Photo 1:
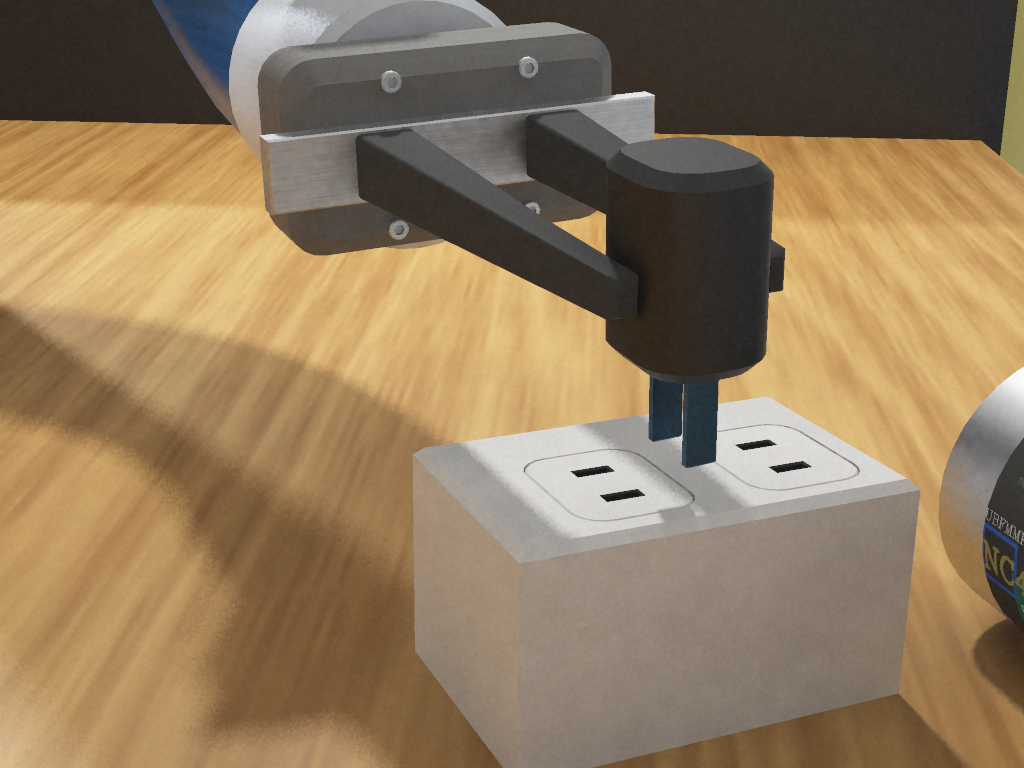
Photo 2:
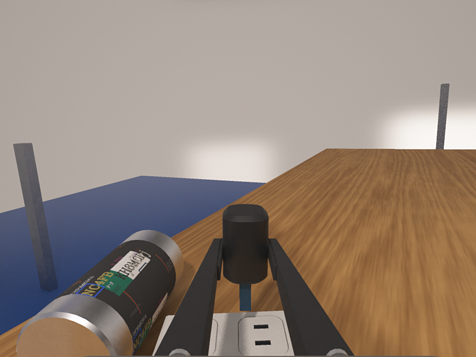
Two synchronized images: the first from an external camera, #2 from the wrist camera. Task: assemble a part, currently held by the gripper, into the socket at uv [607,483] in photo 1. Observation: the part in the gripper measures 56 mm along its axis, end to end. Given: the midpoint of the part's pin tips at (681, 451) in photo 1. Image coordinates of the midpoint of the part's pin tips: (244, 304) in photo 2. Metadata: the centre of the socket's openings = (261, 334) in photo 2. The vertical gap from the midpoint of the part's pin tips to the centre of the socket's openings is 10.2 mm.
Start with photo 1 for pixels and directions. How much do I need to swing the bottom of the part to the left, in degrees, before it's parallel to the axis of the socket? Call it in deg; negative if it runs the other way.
1

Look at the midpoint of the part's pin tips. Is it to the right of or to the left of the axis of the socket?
right

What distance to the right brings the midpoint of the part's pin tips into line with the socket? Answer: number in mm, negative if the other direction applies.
-14

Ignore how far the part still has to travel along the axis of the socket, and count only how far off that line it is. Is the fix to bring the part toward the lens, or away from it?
Away from the lens, 7 mm.

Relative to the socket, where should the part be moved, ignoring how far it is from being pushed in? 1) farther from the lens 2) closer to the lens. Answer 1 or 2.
1

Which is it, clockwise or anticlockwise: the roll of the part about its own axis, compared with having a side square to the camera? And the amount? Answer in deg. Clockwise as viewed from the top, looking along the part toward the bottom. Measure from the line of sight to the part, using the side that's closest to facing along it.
anticlockwise, 30 deg

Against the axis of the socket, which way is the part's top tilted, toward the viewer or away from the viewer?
toward

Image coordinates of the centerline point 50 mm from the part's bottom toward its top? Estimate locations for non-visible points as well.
(688, 189)

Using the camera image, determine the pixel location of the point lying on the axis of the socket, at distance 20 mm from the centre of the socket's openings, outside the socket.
(610, 385)

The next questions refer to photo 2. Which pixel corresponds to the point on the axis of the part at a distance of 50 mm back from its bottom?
(245, 220)

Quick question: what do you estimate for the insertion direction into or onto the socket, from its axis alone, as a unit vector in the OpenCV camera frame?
[0.05, 0.98, 0.20]

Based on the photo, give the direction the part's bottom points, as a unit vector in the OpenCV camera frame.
[0.00, 0.99, 0.17]

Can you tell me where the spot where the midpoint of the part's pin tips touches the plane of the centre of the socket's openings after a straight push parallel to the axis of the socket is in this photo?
(245, 319)

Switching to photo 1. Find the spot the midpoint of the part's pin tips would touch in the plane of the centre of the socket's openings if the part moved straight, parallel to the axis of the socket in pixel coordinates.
(679, 501)

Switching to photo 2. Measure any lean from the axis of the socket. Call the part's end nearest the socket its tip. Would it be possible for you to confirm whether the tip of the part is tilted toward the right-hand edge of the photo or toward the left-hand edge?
It is tilted toward the left-hand edge.
